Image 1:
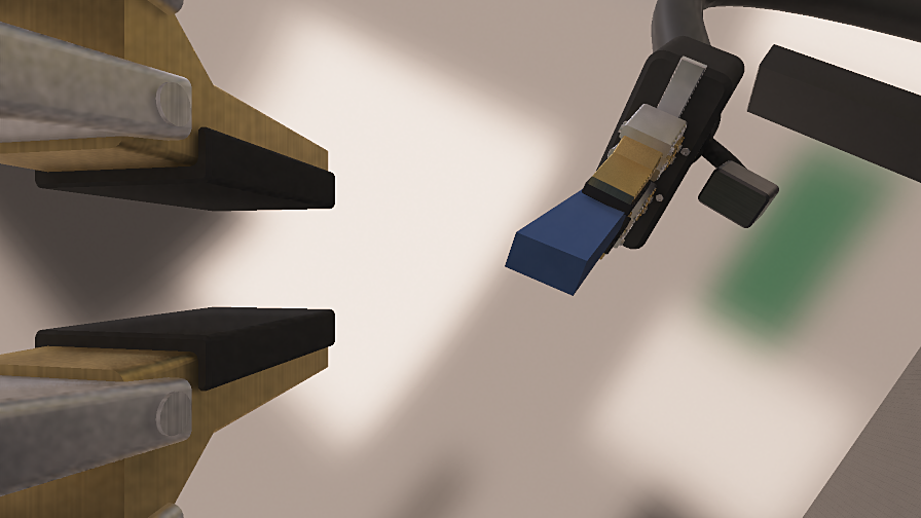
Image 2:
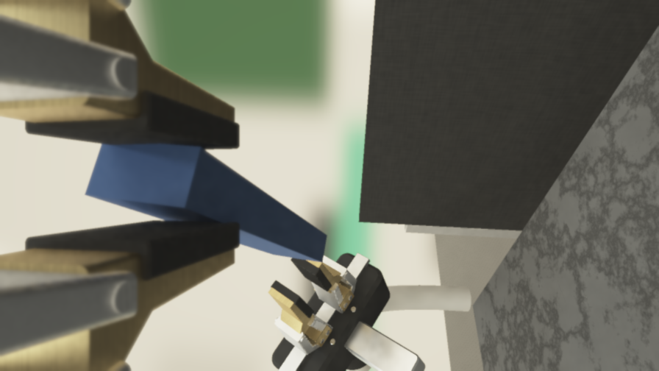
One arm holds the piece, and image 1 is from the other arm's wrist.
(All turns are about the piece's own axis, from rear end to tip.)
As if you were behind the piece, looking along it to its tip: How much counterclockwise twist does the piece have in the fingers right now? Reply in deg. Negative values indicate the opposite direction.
-6
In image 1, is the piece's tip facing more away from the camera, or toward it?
toward
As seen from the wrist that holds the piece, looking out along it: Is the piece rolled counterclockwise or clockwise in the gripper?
clockwise
